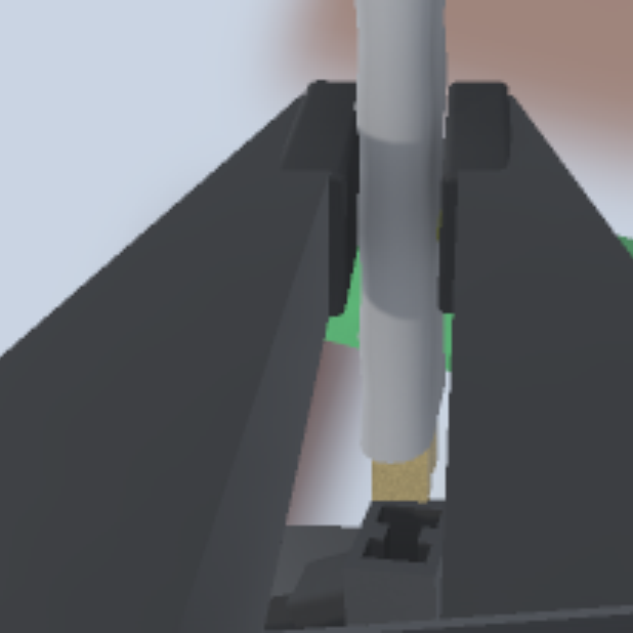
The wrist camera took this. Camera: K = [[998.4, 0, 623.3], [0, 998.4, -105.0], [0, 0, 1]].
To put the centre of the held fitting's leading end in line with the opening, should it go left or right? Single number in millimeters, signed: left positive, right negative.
0.5
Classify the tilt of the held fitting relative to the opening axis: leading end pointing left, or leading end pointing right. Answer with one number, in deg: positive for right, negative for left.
-1
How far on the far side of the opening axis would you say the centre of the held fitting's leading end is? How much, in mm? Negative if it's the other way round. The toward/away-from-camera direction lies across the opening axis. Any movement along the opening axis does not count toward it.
3.9
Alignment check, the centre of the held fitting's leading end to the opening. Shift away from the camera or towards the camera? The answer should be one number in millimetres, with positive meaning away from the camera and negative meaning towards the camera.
-3.9
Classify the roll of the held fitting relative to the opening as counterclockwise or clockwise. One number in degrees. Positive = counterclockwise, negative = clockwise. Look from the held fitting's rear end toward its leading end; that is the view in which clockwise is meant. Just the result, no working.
7
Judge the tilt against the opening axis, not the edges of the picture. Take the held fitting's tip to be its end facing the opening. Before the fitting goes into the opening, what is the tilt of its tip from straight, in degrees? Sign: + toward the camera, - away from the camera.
+2°
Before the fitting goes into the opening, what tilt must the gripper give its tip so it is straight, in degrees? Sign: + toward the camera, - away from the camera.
-2°
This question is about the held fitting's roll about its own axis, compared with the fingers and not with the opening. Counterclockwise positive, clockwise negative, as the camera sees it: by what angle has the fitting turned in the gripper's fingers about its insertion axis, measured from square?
-7°
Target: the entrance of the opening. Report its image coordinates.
(403, 533)
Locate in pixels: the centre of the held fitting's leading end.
(405, 481)
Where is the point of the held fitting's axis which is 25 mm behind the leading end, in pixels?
(404, 311)
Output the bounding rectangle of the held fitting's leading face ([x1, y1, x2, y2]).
[373, 461, 436, 502]
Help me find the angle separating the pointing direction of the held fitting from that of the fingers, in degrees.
93
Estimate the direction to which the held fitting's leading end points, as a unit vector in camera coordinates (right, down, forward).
[-0.03, 0.98, 0.18]
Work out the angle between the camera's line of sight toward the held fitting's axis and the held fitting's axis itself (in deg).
50
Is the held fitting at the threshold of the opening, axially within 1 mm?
No
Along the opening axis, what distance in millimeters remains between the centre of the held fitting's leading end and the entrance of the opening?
4.4 mm
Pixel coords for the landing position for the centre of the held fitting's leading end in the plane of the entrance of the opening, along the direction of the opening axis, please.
(406, 509)
